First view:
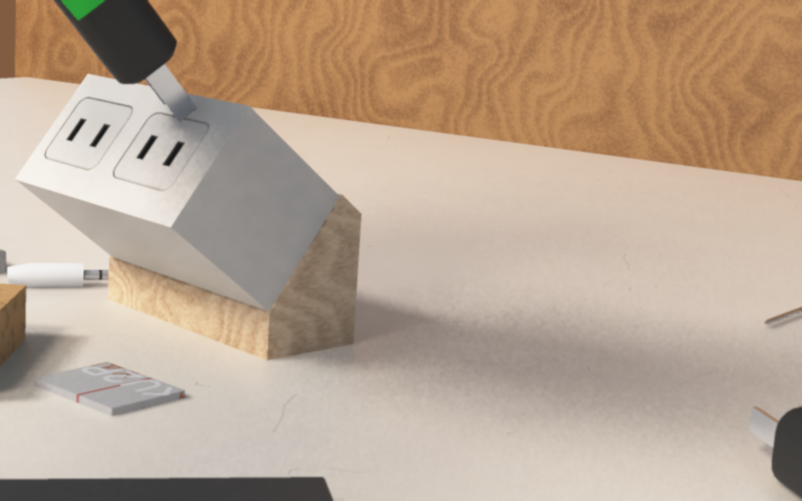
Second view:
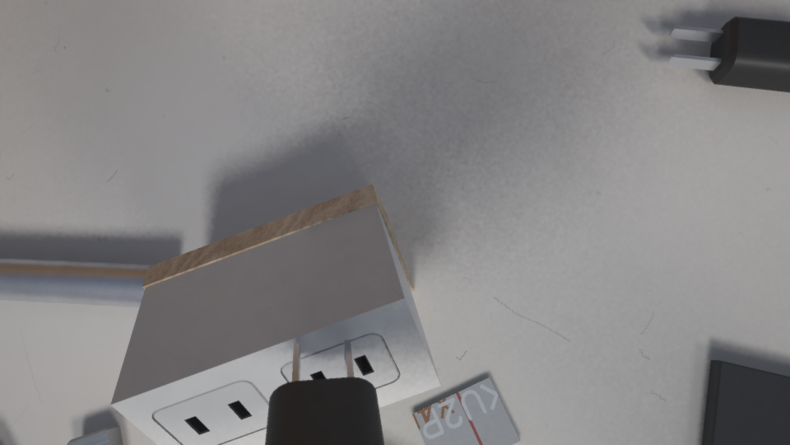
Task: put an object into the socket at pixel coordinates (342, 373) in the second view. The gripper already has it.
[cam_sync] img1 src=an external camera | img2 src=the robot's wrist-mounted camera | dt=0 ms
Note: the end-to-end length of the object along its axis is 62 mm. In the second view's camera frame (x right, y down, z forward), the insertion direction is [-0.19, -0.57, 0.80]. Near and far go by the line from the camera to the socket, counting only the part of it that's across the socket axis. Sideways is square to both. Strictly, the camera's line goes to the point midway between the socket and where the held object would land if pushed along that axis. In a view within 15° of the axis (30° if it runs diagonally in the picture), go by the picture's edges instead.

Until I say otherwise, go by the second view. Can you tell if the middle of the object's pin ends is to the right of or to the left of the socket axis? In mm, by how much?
left, 4.5 mm
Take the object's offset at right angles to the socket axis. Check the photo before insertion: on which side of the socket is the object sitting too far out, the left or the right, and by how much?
The left, 4.5 mm
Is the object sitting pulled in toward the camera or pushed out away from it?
Pulled in toward the camera, 13.0 mm.
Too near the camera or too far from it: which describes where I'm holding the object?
Too near the camera.
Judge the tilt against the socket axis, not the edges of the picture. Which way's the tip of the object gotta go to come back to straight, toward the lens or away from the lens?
Toward
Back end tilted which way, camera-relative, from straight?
Toward the camera.
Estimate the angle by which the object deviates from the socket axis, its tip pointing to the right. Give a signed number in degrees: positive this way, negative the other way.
3
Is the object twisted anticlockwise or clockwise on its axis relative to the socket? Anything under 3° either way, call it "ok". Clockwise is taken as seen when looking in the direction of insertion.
clockwise
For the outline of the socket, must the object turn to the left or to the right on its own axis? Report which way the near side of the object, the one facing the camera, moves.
left
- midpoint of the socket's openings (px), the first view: x=160, y=150
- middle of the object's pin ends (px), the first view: x=180, y=106
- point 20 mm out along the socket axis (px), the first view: x=113, y=108
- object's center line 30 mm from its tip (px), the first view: x=120, y=26
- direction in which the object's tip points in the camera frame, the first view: [0.44, 0.65, 0.62]
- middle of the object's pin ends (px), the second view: x=322, y=350
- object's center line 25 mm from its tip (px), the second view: x=324, y=429
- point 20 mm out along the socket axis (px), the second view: x=351, y=439
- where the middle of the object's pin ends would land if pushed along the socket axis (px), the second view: x=321, y=344
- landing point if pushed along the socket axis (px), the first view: x=185, y=110
